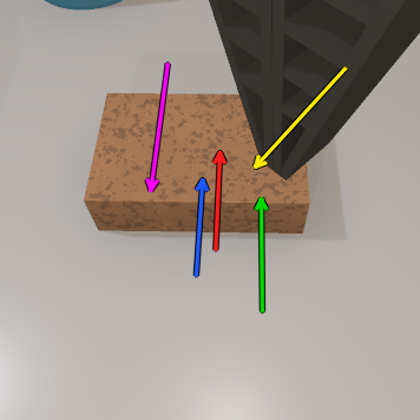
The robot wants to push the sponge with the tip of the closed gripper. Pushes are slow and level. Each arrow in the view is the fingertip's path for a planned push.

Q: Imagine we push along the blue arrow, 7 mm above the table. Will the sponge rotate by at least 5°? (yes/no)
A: no
